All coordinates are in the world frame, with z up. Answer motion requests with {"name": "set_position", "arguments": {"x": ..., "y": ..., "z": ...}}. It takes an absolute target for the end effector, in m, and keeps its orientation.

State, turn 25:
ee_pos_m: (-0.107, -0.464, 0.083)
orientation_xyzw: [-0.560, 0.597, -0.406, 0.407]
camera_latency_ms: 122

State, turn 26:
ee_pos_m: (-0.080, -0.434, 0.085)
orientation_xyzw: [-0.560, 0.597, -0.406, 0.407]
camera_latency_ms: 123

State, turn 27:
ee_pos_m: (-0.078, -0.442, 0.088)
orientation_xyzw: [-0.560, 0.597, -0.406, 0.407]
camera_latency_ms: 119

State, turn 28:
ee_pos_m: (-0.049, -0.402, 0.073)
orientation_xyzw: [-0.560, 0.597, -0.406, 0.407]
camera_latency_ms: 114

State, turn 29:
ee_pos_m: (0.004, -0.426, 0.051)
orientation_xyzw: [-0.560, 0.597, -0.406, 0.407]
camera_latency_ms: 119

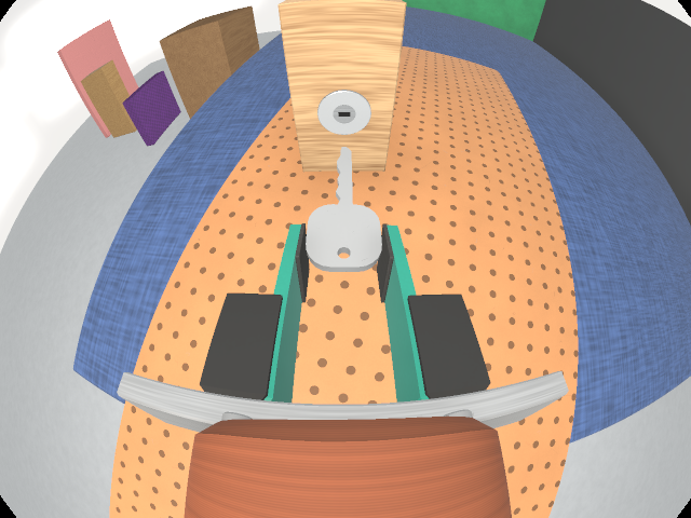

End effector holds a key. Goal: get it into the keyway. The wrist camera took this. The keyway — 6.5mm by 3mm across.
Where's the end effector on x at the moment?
0.004
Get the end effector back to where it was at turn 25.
{"name": "set_position", "arguments": {"x": -0.107, "y": -0.464, "z": 0.083}}
